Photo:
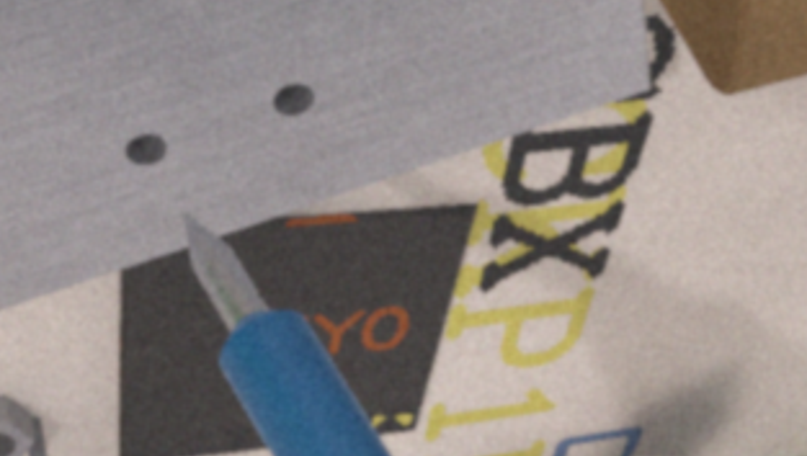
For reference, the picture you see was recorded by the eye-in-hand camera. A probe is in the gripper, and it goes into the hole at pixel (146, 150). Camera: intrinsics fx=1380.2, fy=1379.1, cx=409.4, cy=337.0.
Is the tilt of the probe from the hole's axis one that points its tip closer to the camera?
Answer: Yes
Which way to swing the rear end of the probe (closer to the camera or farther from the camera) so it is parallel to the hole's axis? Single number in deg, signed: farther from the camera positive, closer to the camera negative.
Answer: -4
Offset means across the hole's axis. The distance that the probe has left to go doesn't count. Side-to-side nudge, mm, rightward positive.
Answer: -2.3 mm
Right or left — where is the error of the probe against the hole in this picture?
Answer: Right
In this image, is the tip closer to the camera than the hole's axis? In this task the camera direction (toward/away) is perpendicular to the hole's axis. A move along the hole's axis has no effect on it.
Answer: Yes
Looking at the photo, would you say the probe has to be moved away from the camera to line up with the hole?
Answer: Yes
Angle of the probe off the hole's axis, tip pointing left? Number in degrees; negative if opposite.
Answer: 15
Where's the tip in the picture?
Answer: [185, 215]
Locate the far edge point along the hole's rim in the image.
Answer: [150, 165]
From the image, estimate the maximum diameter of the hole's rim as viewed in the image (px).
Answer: 43
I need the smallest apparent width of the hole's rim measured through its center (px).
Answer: 31
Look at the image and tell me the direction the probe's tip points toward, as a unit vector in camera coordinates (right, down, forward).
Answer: [-0.49, -0.73, 0.48]
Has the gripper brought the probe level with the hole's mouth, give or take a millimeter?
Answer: No
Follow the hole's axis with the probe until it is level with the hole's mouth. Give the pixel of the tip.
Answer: [160, 103]
